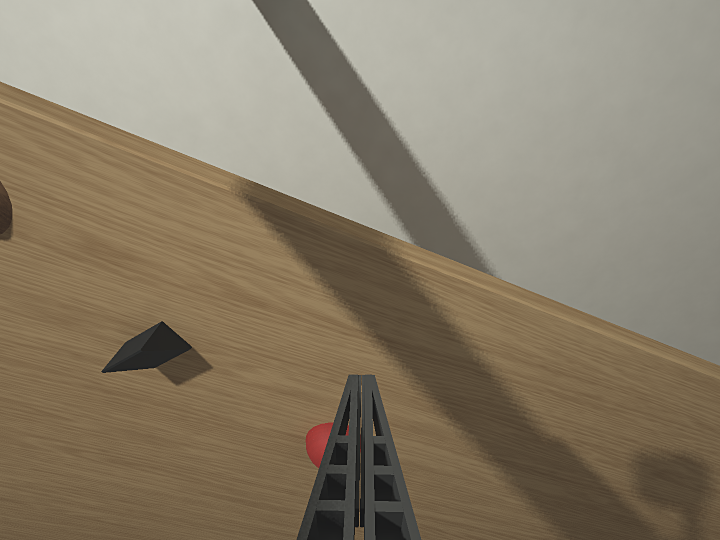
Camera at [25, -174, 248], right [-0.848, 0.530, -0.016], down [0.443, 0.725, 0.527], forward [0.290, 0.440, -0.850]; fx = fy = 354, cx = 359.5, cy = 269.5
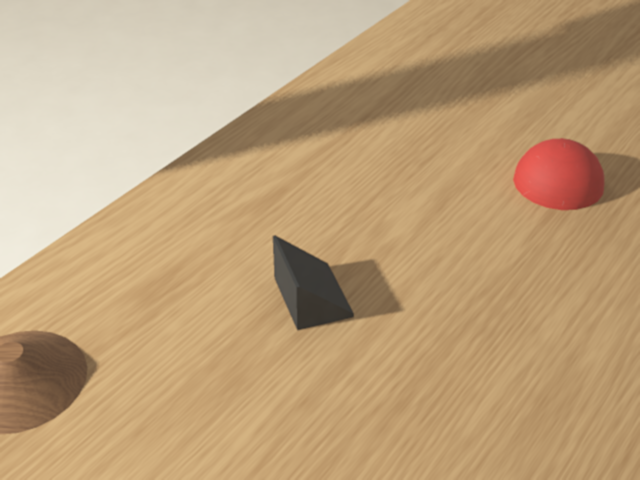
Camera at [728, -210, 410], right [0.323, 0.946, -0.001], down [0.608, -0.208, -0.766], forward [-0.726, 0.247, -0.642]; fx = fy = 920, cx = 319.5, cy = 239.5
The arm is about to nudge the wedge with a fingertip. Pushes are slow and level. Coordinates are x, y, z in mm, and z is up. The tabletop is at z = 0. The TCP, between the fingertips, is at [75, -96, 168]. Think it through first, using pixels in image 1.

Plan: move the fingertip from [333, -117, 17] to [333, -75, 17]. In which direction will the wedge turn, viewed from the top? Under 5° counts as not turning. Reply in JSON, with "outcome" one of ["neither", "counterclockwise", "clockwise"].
Center of mass: [147, 350]
Path: [100, 334] to [139, 364]
Looking along the push, its line passes 15 mm right of the center of mass.
Pushing on the right turns it counterclockwise.
Answer: {"outcome": "counterclockwise"}
